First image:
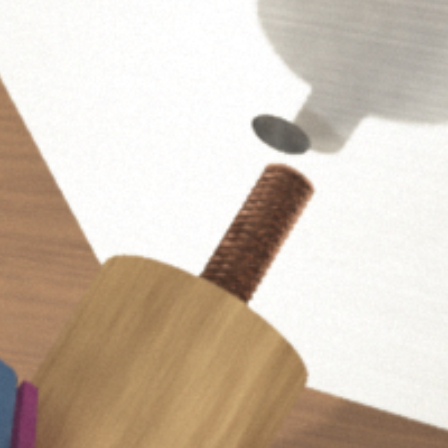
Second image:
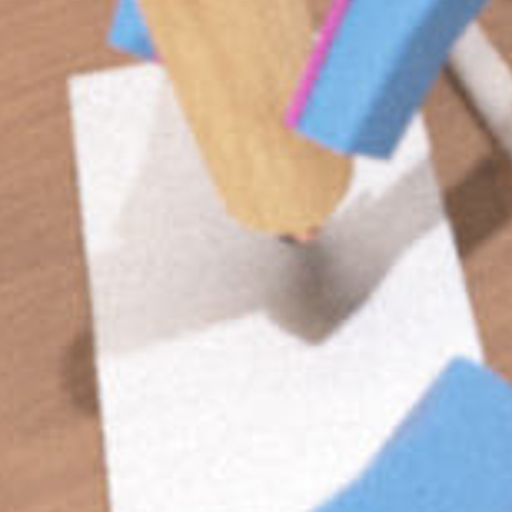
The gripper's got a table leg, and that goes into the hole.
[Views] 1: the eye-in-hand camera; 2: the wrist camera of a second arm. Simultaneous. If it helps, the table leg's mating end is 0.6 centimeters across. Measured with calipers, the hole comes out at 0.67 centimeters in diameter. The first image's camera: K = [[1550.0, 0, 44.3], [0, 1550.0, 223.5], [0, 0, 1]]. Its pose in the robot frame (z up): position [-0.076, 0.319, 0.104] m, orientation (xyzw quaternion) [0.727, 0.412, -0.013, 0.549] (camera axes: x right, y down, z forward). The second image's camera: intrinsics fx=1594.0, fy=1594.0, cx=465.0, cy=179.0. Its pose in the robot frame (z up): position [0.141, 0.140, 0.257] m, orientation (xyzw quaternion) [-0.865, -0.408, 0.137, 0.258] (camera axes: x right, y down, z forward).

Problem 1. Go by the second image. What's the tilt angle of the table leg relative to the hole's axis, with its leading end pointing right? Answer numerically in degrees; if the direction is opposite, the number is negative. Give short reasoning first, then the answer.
Leading end at [305, 226]
50 mm back along its center line: [243, 60]
If it were straight, that would be at [268, 44]
The difference has a component of 27.5 px left
At about 6.9 px/mm, that's 27.5 / 6.9 = 4.0 mm
Its rear end leans asin(4.0 / 50) = 5° that way, so its leading end points right
Answer: 5

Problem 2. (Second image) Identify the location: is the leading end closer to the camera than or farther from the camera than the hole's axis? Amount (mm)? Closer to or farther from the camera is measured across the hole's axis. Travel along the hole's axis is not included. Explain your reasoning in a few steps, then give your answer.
The second image: leading end at [305, 226], hole at [293, 228]
The first image: leading end at [290, 178], hole at [280, 134]
Let g be the gap along the axis, d the offset away from the second image's camera, and s the offset to the right in the second image
s ≈ 2.1 mm
In the second image it looks -0.2 mm out along the axis: 0.54 g + 0.84 d - 0.01 s = -0.2
In the first image it looks 3.4 mm out along the axis: 0.86 g - 0.44 d - 0.25 s = 3.4
Solving: g = 3.4 mm, d = -2.4 mm
Answer: Closer, 2.4 mm

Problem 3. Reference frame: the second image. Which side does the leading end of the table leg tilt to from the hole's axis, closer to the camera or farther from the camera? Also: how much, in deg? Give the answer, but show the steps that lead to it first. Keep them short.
If it were straight, the table leg would be seen about 33° from end-on
It's seen about 31° from end-on
Its rear end leans 33 - 31 = 2° closer to the camera, so its leading end points farther from the camera
Answer: Farther, 2 degrees

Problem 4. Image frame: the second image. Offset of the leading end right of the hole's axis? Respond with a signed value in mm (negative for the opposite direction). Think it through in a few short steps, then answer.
Leading end at [305, 226], hole at [293, 228]
Gap along the axis ≈ 3.4 mm
Pushed straight in, it lands at [307, 236]
Its miss has a component of 12.3 px right
Scale that way ≈ 5.76 px/mm
Offset = 12.3 / 5.76 = 2.1 mm
Answer: 2.1
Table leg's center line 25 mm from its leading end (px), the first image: [169, 380]
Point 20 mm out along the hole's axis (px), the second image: [279, 163]
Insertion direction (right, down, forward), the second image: [0.03, 0.56, 0.83]
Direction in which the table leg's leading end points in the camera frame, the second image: [0.09, 0.51, 0.86]
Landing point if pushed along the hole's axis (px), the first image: [304, 153]

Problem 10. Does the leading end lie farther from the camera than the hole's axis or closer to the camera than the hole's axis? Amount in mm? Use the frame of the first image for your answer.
Farther, 1.0 mm

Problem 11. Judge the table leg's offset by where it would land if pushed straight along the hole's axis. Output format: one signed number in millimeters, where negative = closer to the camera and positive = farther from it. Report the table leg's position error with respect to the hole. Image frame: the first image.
1.0

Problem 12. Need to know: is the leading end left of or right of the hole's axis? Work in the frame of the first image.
Right

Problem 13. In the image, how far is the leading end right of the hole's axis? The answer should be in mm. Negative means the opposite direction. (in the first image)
3.0
